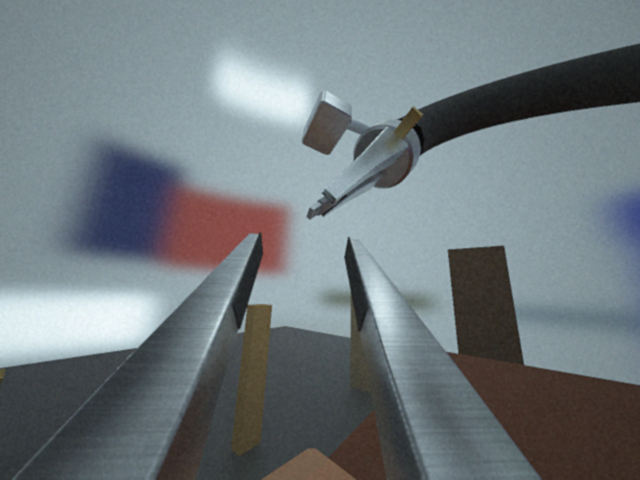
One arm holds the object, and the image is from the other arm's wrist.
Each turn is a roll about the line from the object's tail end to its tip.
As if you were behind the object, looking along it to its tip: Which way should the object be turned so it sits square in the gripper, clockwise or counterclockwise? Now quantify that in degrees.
Counterclockwise, 10 degrees

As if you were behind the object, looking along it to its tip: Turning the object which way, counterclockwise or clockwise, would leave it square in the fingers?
Counterclockwise
